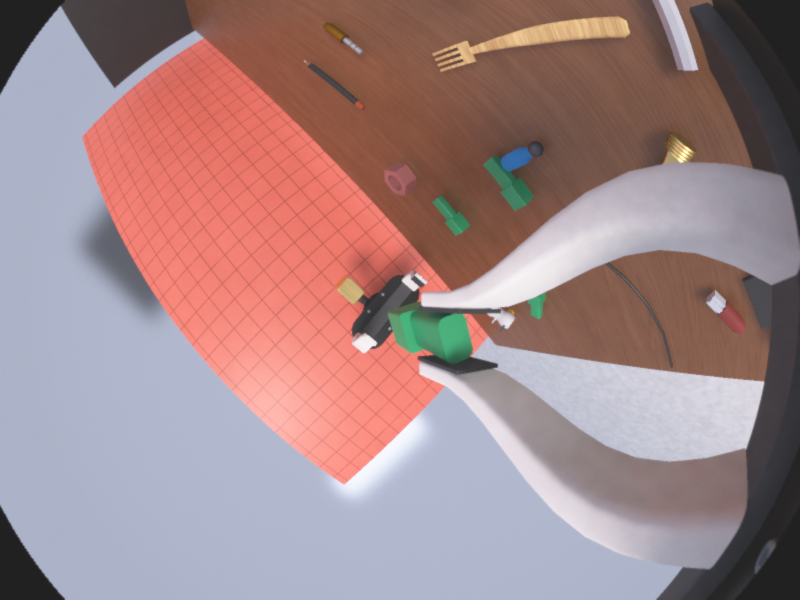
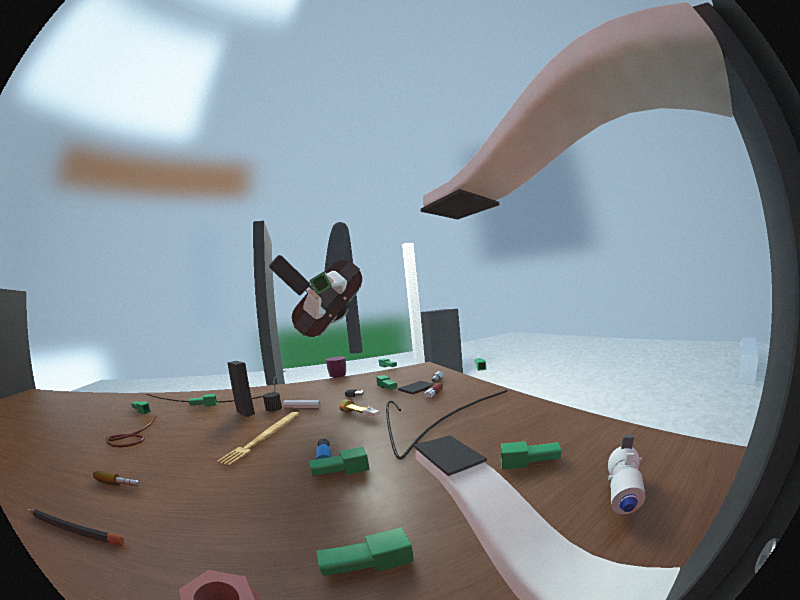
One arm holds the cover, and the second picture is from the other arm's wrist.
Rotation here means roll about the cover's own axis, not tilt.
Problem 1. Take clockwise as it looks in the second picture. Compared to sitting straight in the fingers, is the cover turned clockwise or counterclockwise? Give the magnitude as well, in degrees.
Clockwise, 18°
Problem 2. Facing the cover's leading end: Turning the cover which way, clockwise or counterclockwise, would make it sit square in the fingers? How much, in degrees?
Counterclockwise, 18°
